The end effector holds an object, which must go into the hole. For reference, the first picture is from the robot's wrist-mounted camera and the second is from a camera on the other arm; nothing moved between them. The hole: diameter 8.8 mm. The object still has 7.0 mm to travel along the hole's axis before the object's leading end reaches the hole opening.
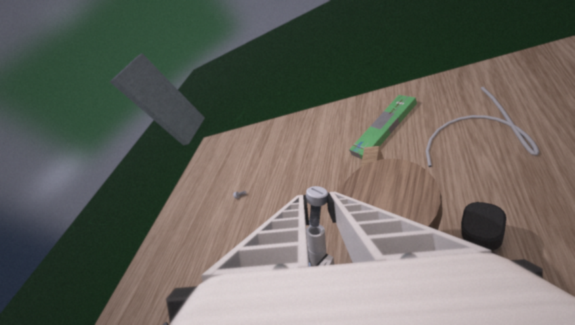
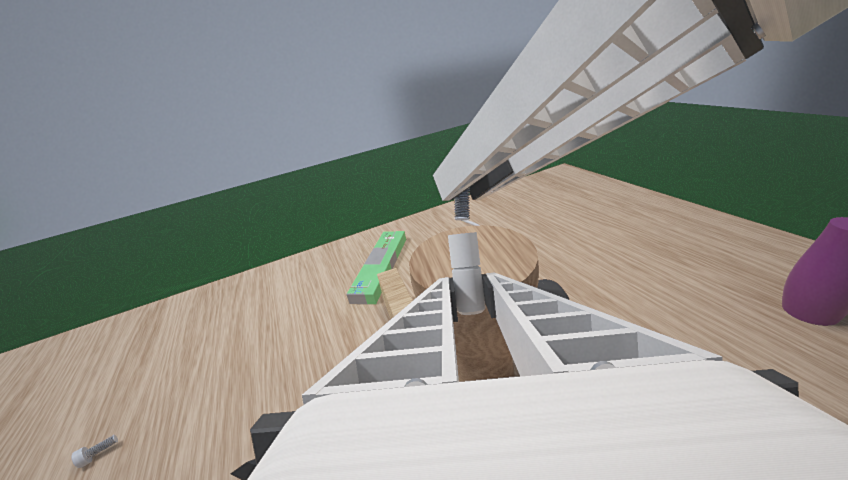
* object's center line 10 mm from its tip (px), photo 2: (461, 199)
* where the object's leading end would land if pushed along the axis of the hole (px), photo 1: (314, 231)

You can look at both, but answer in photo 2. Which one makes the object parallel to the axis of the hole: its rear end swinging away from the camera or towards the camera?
towards

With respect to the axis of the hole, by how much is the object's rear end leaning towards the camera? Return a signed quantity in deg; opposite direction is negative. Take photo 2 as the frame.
-6
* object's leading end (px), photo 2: (462, 219)
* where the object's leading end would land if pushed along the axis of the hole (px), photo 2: (463, 233)
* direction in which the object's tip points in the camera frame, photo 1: [-0.03, 0.91, 0.41]
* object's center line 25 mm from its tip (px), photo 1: (316, 196)
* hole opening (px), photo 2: (462, 233)
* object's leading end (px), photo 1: (314, 224)
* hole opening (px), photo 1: (315, 230)
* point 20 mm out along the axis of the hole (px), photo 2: (457, 194)
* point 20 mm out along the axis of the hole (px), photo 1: (313, 208)
